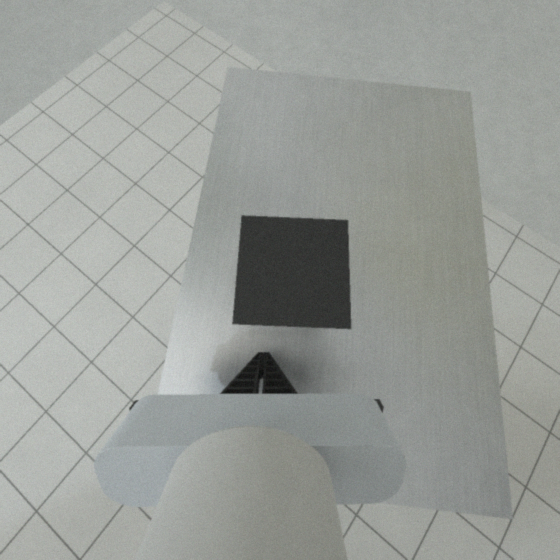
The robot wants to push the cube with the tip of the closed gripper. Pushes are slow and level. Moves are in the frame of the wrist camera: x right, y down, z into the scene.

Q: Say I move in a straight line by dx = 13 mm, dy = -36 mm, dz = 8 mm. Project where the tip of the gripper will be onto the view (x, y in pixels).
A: (280, 308)

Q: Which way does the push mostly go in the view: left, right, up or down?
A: up

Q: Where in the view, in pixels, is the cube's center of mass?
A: (290, 280)

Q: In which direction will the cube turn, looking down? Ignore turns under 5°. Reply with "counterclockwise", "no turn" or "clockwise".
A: no turn

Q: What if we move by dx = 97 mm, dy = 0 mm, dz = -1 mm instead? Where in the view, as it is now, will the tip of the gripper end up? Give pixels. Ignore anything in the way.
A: (389, 357)

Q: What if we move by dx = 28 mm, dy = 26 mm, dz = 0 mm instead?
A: (300, 390)

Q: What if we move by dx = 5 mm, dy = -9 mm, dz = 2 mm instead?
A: (270, 344)
